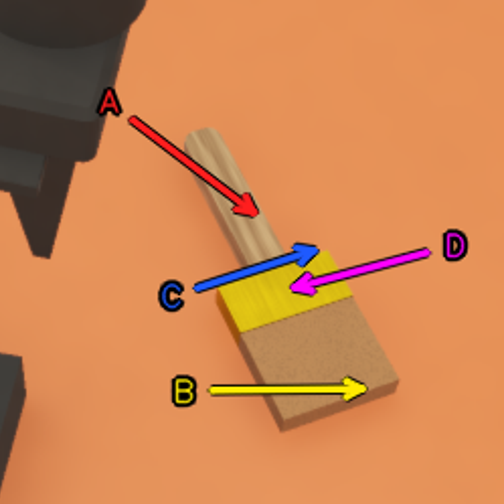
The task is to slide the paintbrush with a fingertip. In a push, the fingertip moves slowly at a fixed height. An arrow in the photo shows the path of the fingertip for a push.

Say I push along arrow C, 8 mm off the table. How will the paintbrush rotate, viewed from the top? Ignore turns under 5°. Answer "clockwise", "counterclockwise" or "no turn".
clockwise
